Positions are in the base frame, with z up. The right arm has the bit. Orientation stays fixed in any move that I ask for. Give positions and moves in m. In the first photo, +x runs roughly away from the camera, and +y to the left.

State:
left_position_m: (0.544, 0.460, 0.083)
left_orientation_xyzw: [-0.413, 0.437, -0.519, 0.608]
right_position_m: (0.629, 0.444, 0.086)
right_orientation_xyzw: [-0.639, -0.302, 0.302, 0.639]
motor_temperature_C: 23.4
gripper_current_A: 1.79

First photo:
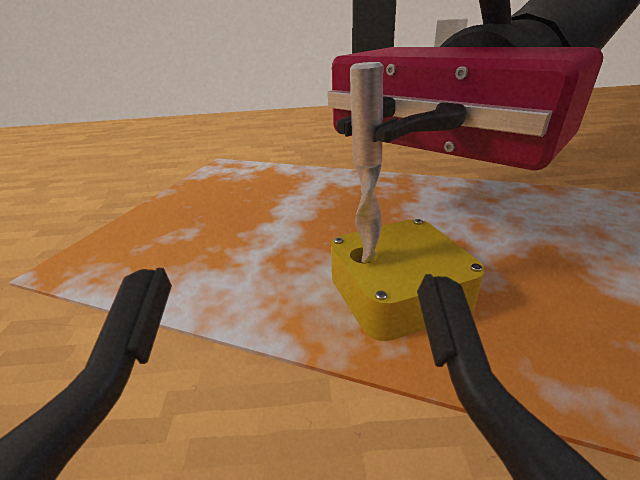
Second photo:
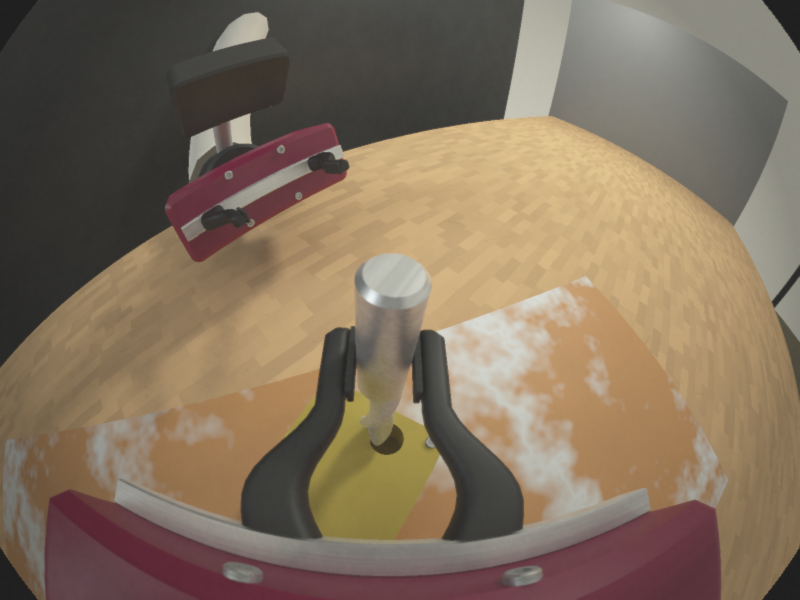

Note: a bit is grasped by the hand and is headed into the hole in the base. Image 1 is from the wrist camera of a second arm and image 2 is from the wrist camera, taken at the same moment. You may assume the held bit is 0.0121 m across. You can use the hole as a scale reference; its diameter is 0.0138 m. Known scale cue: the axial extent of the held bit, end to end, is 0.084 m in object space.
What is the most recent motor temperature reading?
23.4 C
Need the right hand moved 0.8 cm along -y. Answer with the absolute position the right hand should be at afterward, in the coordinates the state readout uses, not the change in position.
(0.629, 0.436, 0.086)
